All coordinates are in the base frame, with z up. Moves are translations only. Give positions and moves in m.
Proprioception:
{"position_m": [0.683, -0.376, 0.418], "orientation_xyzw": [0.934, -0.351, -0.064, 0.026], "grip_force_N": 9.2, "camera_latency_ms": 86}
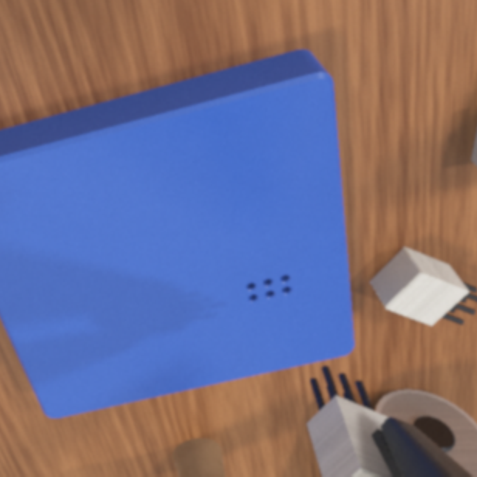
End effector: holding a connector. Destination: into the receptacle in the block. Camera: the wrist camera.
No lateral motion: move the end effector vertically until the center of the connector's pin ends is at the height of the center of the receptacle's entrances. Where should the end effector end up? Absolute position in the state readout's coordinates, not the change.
[0.683, -0.376, 0.394]
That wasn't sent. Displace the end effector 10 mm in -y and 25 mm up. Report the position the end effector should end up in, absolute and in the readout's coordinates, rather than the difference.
[0.683, -0.386, 0.443]
